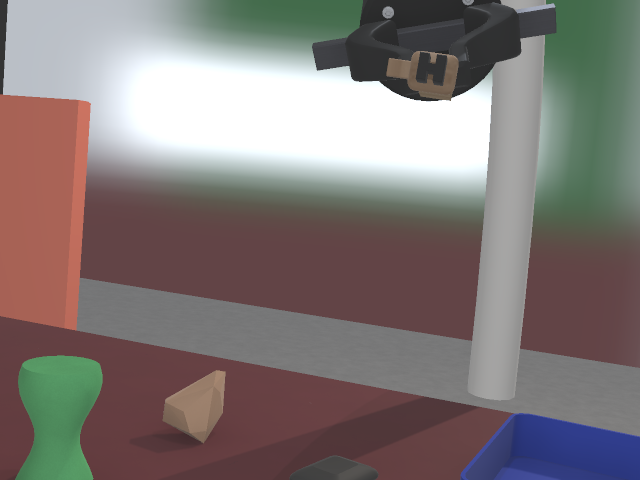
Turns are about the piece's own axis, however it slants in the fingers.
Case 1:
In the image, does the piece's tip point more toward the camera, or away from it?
toward
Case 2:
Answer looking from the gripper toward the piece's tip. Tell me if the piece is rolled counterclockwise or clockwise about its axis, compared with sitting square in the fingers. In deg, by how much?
17 degrees counterclockwise
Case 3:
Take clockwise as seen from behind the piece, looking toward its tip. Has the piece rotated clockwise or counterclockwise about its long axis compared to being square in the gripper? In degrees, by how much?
17 degrees counterclockwise
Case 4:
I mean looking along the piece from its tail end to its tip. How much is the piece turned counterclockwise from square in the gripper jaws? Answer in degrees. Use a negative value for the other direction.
17
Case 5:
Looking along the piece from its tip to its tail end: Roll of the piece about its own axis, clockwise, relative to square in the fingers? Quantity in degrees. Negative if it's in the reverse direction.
17
